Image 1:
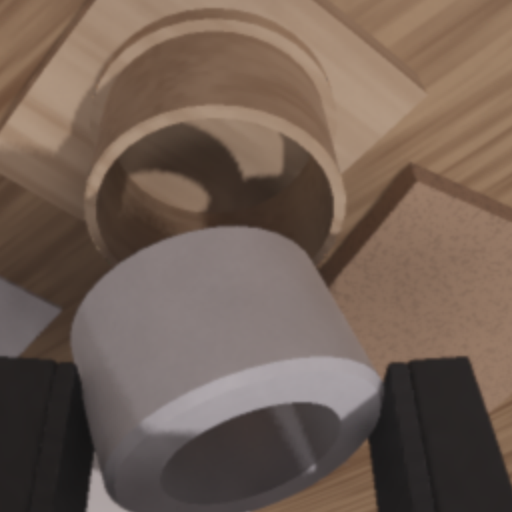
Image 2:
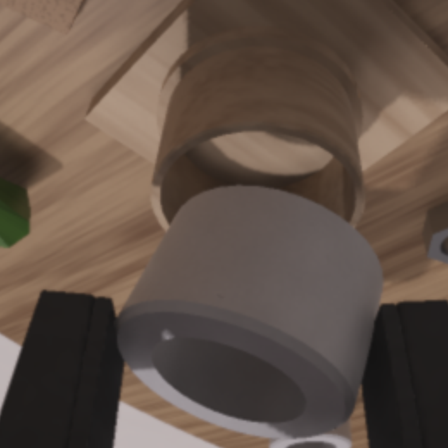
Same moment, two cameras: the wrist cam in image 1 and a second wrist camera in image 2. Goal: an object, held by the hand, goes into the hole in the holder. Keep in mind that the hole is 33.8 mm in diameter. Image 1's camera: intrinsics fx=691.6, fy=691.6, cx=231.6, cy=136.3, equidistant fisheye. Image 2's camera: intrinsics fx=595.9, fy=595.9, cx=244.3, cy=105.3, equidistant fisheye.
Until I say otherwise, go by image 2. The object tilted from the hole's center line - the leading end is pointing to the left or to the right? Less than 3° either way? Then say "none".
Right
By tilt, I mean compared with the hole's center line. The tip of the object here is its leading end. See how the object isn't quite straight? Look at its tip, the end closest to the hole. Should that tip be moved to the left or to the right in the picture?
Left
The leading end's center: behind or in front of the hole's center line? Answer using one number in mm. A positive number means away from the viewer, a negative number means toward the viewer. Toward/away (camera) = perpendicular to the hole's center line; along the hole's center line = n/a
-3.8
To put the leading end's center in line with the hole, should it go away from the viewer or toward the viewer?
Away
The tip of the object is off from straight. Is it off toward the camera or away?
away
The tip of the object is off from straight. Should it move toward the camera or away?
toward
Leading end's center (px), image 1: x=198, y=324
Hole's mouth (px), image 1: x=215, y=218
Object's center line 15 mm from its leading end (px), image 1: x=236, y=418
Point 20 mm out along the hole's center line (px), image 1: x=217, y=328
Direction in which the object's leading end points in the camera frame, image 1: [-0.32, -0.55, 0.77]
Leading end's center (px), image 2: x=273, y=268
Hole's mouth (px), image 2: x=257, y=206
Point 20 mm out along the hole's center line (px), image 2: x=255, y=304
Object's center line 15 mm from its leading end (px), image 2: x=240, y=350
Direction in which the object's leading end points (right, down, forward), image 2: [0.32, -0.56, 0.76]
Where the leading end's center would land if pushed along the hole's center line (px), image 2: x=273, y=191
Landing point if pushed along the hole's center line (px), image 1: x=199, y=239
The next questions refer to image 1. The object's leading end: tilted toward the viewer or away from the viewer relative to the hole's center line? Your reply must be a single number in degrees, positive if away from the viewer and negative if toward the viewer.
-0.4
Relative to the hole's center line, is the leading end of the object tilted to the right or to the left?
Left
